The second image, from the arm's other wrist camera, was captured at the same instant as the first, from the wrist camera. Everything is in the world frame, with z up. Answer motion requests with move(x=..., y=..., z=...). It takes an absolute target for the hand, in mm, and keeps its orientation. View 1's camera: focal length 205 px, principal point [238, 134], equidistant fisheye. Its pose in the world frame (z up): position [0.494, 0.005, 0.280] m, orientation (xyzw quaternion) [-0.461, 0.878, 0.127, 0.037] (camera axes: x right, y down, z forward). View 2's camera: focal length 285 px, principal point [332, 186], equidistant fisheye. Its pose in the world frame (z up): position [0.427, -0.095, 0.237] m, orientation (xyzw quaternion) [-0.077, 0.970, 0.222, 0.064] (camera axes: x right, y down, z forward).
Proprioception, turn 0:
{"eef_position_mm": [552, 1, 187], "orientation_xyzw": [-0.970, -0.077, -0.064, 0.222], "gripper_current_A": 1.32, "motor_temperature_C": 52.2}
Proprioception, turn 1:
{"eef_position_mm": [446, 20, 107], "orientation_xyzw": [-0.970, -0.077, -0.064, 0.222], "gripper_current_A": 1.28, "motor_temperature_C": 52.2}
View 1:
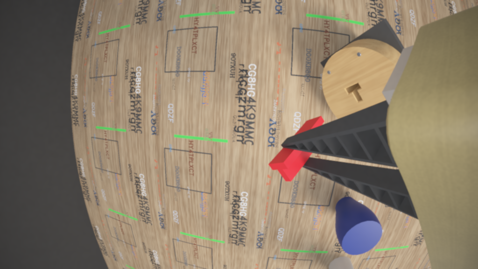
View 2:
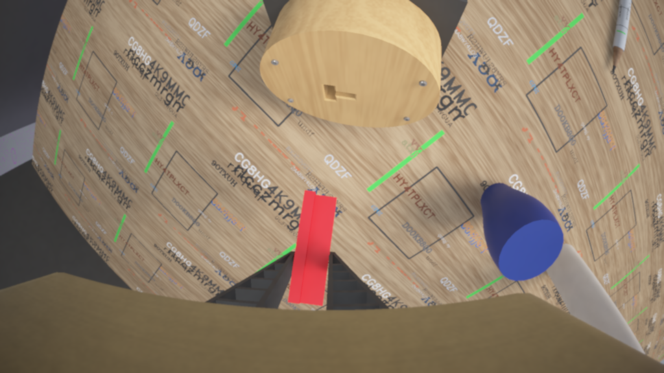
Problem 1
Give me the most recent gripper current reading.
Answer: 1.28 A

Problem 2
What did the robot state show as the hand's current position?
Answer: [446, 20, 107]
